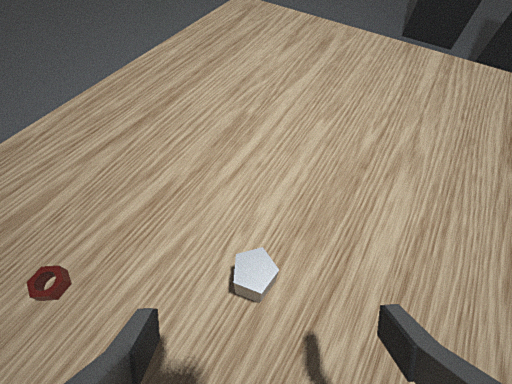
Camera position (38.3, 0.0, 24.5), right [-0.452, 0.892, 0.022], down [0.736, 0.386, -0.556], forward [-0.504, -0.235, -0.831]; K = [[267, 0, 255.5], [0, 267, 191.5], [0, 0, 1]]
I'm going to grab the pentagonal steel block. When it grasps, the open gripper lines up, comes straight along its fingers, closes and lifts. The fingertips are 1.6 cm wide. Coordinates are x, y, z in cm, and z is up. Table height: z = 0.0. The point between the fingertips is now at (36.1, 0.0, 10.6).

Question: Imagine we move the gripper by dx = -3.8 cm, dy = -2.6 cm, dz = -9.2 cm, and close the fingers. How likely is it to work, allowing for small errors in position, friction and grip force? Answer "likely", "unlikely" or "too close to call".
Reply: likely

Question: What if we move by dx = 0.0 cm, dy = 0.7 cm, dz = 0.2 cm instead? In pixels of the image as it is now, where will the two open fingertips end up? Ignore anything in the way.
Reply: (170, 330) and (394, 326)

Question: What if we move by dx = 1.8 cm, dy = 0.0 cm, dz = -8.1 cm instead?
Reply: (175, 366) and (325, 363)

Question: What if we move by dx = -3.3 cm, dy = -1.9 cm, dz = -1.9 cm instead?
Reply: (177, 259) and (346, 257)

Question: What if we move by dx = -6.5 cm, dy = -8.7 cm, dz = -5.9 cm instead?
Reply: (144, 207) and (266, 206)
